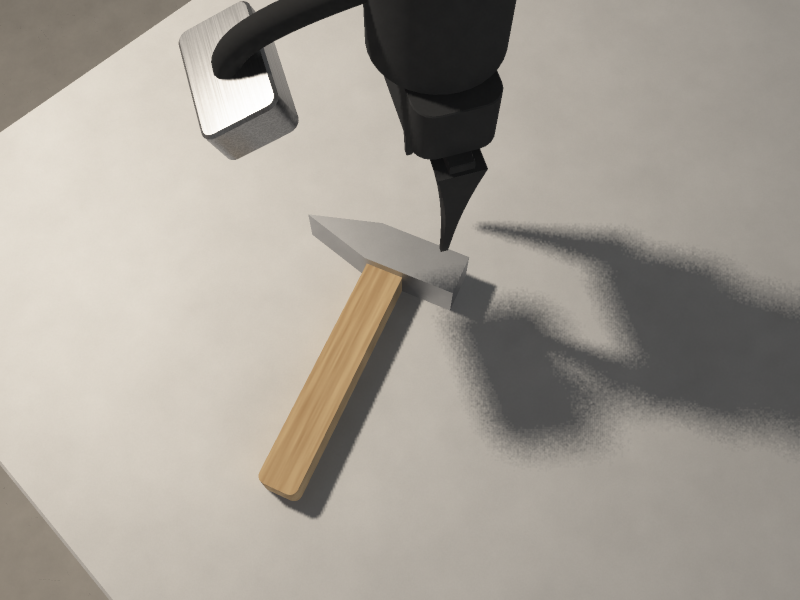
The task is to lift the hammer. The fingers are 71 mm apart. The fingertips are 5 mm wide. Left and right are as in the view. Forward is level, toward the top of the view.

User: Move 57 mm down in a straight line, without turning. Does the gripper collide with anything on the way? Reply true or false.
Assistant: true
